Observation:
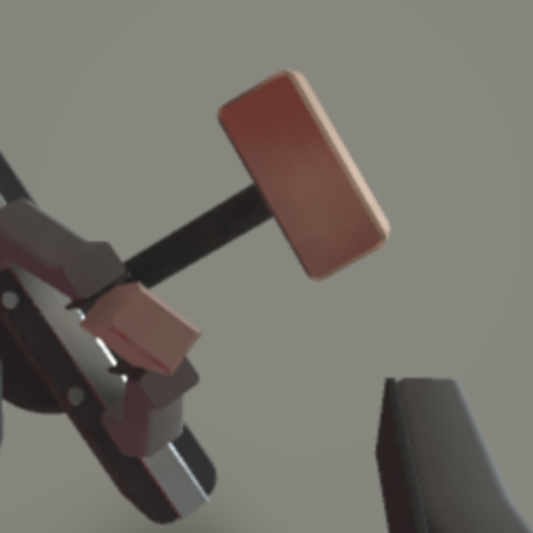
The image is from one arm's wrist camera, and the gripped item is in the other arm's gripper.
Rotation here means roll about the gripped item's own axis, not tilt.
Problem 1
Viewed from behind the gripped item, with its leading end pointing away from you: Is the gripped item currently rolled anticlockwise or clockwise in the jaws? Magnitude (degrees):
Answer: Clockwise, 19°

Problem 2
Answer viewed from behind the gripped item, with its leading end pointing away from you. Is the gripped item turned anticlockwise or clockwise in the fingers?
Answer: Clockwise

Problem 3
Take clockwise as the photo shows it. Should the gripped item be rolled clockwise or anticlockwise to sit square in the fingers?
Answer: Clockwise
